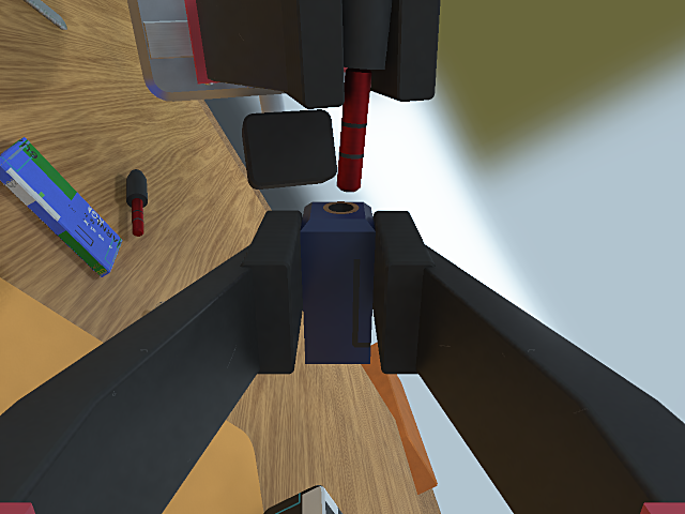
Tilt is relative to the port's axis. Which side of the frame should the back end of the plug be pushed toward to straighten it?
Left
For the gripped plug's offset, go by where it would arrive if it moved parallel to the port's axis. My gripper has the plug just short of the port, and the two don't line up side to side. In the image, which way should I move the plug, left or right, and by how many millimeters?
Left, 2 mm
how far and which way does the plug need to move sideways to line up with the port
2 mm left
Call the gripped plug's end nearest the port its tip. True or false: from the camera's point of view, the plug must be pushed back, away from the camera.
False
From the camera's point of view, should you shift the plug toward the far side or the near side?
The near side
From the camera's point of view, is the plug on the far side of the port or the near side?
The far side
